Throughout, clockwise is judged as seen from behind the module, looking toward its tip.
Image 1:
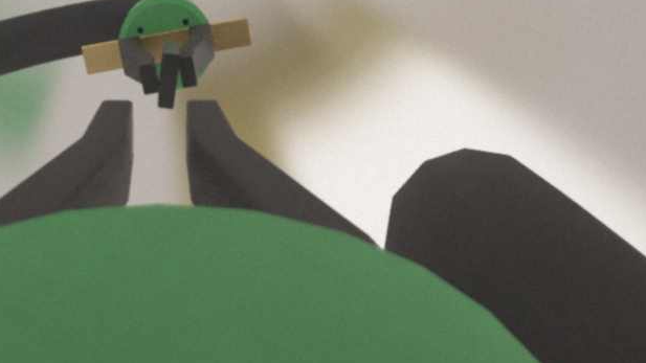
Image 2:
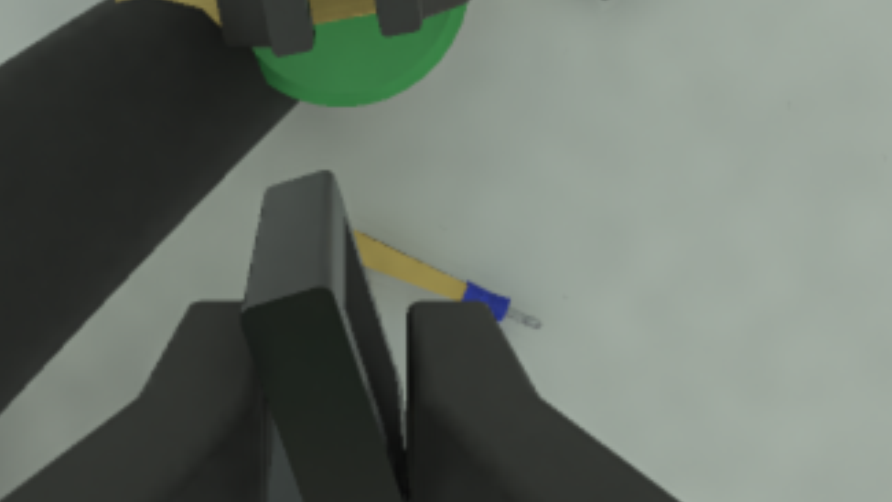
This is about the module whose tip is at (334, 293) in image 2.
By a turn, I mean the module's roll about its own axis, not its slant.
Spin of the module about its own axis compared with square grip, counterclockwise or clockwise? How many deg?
17 degrees counterclockwise
